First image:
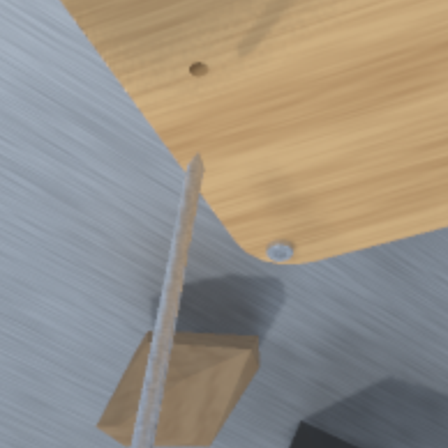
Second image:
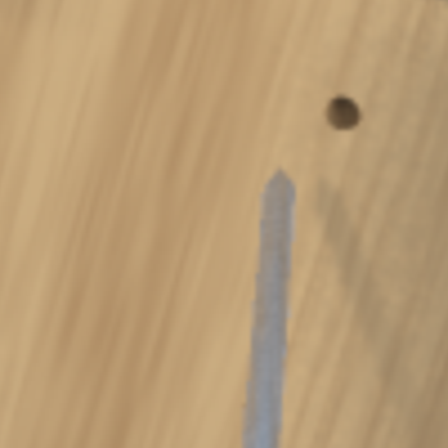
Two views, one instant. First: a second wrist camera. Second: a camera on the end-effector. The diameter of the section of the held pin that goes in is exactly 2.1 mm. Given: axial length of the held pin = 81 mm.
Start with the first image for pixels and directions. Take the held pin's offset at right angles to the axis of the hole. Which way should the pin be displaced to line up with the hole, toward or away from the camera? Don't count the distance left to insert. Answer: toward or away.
toward
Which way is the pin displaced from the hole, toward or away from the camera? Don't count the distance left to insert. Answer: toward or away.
away
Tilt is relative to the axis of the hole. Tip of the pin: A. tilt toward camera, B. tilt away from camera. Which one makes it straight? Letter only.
A
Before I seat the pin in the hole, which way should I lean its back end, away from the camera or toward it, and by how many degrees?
Away from the camera, by 13 degrees.
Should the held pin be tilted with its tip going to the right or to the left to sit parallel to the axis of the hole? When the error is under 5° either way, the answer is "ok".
left
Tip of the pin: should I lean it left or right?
Left.
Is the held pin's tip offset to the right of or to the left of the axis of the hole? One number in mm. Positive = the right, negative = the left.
0.1
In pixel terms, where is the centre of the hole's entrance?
(198, 69)
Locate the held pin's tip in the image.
(198, 153)
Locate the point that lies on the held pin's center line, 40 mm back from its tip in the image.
(153, 387)
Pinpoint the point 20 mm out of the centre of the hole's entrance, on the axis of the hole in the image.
(197, 189)
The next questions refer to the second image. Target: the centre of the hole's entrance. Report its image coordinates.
(342, 113)
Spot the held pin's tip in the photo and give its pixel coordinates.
(280, 169)
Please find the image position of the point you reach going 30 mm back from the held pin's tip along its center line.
(264, 402)
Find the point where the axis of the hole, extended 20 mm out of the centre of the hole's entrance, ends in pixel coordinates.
(266, 219)
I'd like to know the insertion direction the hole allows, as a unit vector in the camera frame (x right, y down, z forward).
[0.25, -0.24, 0.94]
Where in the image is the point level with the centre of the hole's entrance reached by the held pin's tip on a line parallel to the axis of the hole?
(330, 103)
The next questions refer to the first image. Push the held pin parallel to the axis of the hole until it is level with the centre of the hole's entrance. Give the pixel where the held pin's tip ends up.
(199, 75)
